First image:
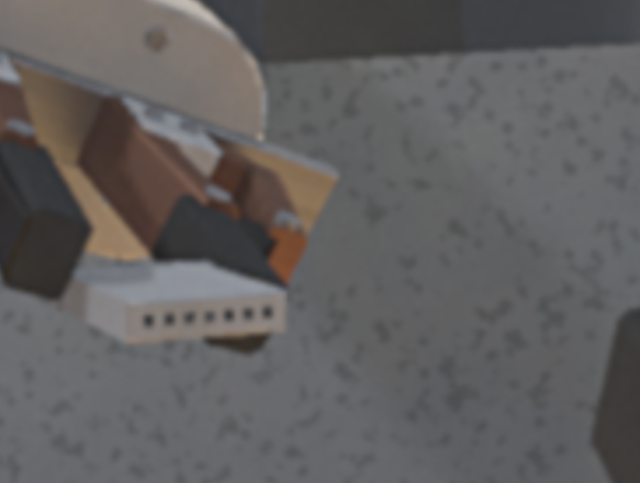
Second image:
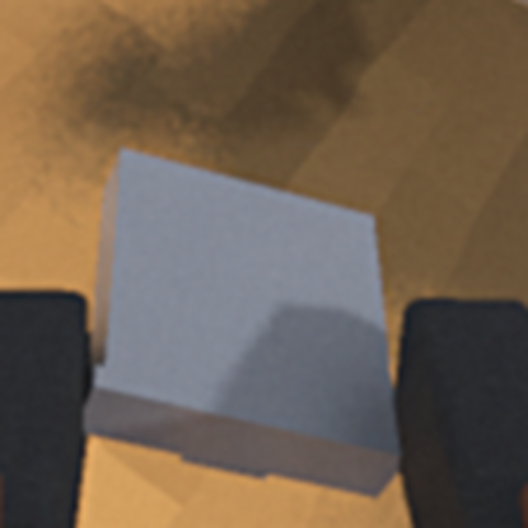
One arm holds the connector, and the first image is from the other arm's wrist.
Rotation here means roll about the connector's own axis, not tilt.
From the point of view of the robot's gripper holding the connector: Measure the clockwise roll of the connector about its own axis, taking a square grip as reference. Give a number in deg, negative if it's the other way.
18
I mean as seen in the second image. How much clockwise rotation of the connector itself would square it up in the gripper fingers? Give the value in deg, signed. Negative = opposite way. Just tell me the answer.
-18
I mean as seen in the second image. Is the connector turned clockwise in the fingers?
Yes
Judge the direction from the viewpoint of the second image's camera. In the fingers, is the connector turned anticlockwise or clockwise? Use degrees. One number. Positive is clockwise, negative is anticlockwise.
18
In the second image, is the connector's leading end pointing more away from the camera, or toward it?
Away
